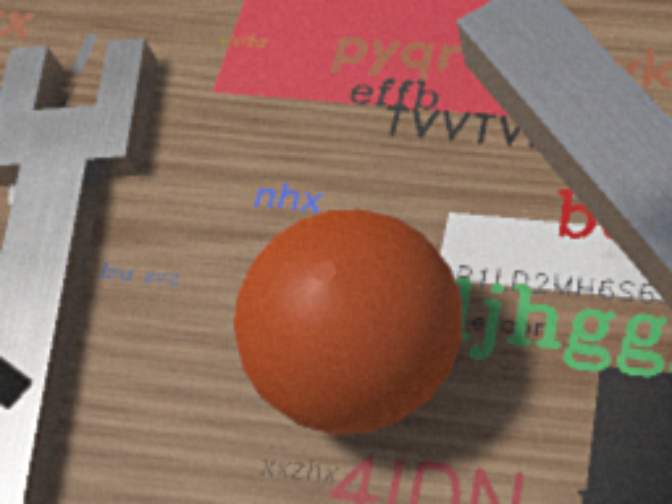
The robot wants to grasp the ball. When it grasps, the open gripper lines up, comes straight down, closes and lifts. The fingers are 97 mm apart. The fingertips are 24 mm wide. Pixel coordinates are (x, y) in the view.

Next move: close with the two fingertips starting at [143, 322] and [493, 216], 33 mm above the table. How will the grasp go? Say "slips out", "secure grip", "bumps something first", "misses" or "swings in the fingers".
secure grip
